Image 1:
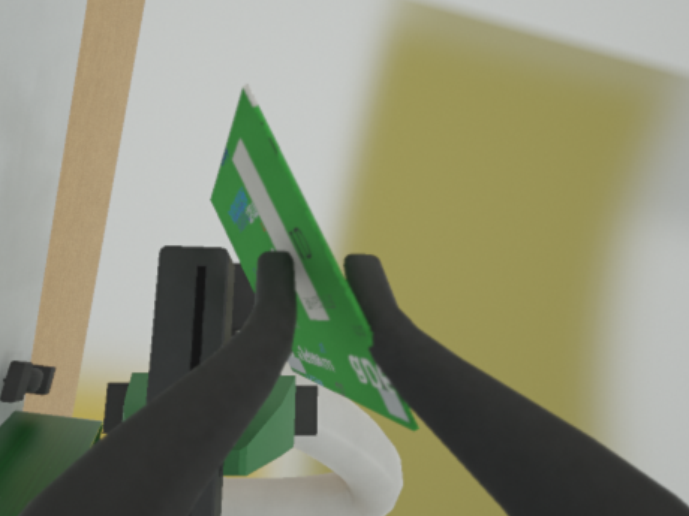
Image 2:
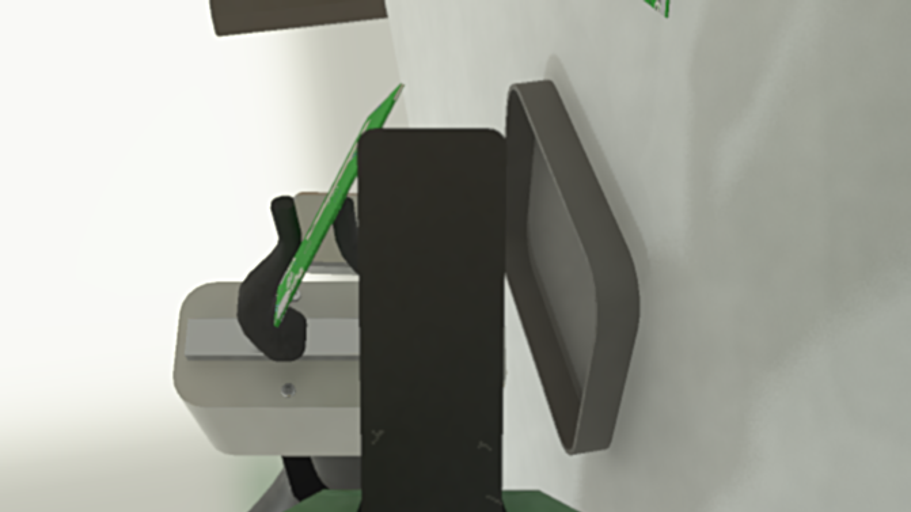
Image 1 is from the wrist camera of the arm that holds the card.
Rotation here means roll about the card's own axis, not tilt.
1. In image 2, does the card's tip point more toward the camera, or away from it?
toward
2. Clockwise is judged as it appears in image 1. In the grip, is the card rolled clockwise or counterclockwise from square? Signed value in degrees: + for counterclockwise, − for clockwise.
29
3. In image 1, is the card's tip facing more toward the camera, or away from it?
away
